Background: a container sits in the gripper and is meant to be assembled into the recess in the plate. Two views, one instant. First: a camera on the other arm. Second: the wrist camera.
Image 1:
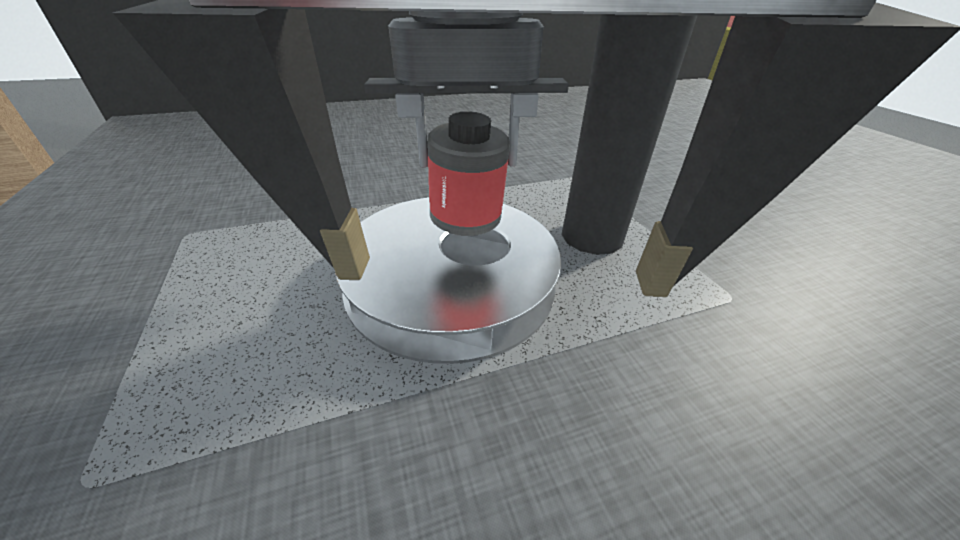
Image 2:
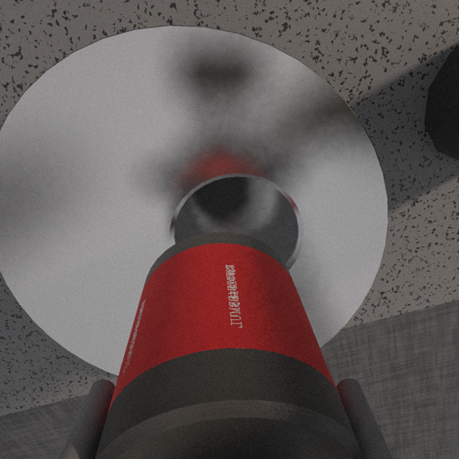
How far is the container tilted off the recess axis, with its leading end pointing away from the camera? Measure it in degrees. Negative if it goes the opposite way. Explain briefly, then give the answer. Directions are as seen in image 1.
If it were straight, the container would be seen about 59° from end-on
It's seen about 57° from end-on
Its tail end leans 59 - 57 = 2° nearer to the camera, so its leading end points further from the camera
Final answer: 2
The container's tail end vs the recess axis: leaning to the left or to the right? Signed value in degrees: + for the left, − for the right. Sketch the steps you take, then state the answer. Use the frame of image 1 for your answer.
Leading end at [465, 216]
50 mm back along its center line: [468, 160]
If it were straight, that would be at [465, 158]
The difference has a component of 2.5 px to the right
At about 1.33 px/mm, that's 2.5 / 1.33 = 1.9 mm
Its tail end leans asin(1.9 / 50) = 2° that way, so its leading end points to the left
Final answer: -2
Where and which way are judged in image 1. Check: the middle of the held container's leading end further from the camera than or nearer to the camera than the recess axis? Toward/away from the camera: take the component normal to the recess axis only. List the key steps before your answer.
Image 1: leading end at [465, 216], recess at [474, 243]
Image 2: leading end at [219, 293], recess at [236, 239]
Let g be the gap along the axis, d the offset away from image 1's camera, and s the offset to the right in image 1
s ≈ -8.5 mm
In image 1 it looks 22.1 mm out along the axis: 0.82 g + 0.57 d + 0.01 s = 22.1
In image 2 it looks 21.5 mm out along the axis: 0.45 g - 0.88 d + 0.12 s = 21.5
Solving: g = 33.1 mm, d = -8.7 mm
Final answer: Nearer
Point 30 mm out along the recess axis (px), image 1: [475, 214]
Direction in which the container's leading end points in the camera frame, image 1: [-0.06, 0.75, 0.66]
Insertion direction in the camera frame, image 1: [-0.03, 0.78, 0.63]
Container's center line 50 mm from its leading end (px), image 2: [225, 413]
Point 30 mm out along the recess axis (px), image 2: [240, 272]
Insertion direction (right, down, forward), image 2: [-0.03, -0.42, 0.91]
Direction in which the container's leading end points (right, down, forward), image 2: [-0.06, -0.46, 0.89]
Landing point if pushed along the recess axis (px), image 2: [219, 254]
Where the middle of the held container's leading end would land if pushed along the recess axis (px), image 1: [465, 248]
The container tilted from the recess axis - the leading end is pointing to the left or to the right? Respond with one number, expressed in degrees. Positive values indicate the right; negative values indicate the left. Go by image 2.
-2
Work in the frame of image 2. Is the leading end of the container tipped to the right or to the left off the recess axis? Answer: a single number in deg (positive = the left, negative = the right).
2
